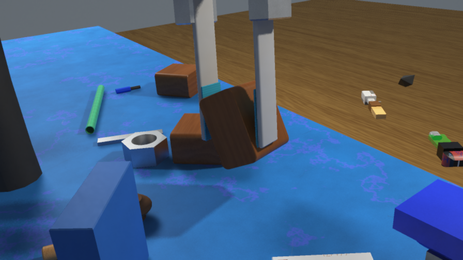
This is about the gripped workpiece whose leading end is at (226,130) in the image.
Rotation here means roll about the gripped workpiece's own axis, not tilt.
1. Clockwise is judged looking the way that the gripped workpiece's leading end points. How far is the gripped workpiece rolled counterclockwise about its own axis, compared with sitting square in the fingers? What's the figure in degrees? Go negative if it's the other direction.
-21
